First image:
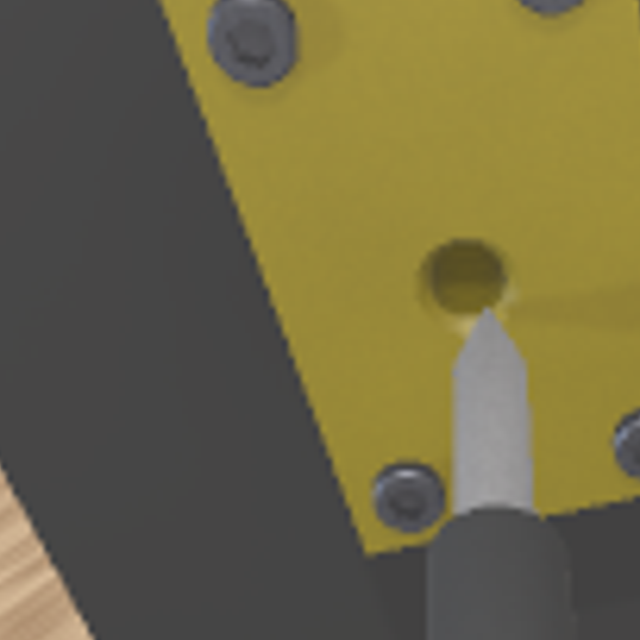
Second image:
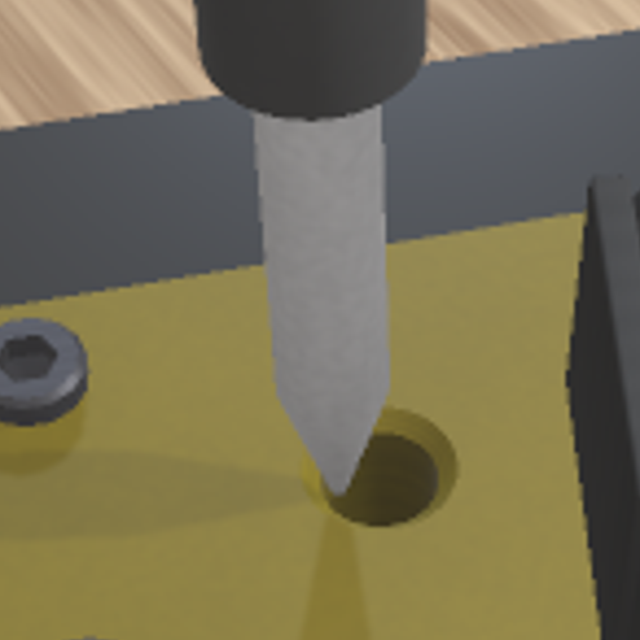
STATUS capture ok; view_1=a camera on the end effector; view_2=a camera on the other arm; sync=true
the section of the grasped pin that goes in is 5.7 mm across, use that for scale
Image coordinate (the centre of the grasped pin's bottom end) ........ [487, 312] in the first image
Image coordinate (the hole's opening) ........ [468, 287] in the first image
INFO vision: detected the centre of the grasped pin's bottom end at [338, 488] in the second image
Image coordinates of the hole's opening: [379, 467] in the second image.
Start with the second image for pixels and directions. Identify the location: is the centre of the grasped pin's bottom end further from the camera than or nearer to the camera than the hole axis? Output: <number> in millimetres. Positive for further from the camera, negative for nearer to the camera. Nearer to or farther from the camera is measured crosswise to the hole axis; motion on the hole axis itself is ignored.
-1

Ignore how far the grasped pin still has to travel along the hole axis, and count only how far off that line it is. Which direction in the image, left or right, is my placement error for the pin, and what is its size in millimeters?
Left, 2 mm

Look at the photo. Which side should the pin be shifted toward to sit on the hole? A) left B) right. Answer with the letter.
B

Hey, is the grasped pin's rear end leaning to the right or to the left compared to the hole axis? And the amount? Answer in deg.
left, 1°

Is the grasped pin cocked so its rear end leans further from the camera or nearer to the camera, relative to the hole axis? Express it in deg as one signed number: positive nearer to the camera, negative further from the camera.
-1
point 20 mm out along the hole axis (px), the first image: [476, 435]
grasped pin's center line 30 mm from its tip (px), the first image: [497, 550]
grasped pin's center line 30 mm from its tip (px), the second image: [314, 66]
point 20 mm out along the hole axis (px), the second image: [374, 207]
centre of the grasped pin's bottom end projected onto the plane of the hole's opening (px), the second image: [338, 489]
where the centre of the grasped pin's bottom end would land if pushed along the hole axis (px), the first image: [487, 311]
